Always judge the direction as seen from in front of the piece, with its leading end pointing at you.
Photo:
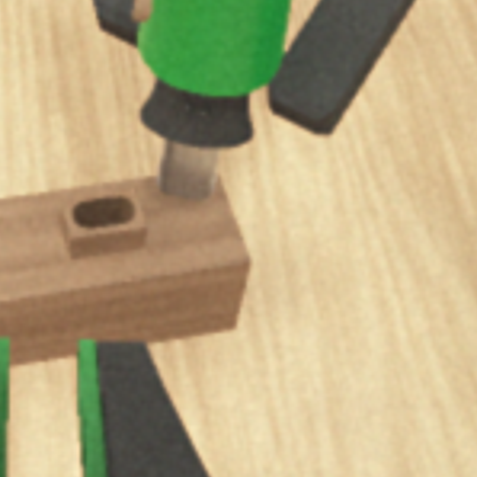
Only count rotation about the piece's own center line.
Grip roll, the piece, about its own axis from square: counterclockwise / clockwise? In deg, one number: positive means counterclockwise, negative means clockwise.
-22

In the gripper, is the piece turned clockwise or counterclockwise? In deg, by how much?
Clockwise, 22°

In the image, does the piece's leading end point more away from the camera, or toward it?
Away
